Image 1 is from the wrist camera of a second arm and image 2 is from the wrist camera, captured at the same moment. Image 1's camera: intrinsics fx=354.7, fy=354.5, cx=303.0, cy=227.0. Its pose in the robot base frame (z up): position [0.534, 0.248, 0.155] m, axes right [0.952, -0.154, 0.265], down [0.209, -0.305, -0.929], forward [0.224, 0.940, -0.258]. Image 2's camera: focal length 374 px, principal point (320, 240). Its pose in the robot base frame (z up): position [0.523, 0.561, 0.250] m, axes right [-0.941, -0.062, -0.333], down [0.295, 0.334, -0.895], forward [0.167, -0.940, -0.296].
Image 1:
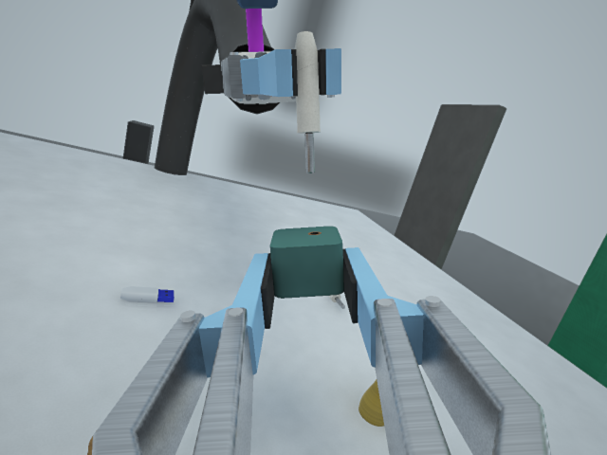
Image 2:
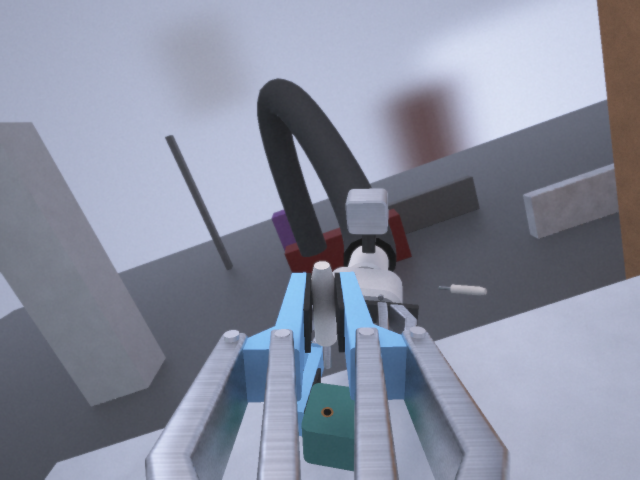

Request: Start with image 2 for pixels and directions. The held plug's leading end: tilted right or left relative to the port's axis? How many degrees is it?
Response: Right, 2 degrees
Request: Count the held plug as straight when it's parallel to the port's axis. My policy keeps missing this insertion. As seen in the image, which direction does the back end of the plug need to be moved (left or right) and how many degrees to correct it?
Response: Right, 2 degrees
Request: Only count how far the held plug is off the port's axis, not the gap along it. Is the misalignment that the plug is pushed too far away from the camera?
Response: Yes
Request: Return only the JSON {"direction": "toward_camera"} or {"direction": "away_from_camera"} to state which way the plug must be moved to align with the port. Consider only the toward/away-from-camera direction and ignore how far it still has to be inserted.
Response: {"direction": "toward_camera"}
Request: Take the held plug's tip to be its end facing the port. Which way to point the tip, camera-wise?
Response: Toward the camera.
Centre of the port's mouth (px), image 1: (314, 233)
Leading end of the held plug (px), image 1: (310, 173)
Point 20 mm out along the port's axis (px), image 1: (312, 192)
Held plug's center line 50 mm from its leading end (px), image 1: (305, 55)
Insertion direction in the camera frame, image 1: [0.06, 0.97, 0.25]
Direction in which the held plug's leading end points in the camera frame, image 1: [0.05, 0.98, 0.18]
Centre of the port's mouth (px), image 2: (327, 412)
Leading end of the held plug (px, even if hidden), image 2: (327, 366)
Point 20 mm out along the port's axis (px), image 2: (326, 383)
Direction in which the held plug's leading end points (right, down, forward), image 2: [0.05, 0.89, 0.46]
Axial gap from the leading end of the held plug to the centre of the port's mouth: 29 mm
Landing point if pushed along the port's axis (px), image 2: (328, 409)
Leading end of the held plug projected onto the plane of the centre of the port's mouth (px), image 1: (314, 234)
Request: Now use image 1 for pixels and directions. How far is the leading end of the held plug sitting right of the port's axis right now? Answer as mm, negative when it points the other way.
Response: 0
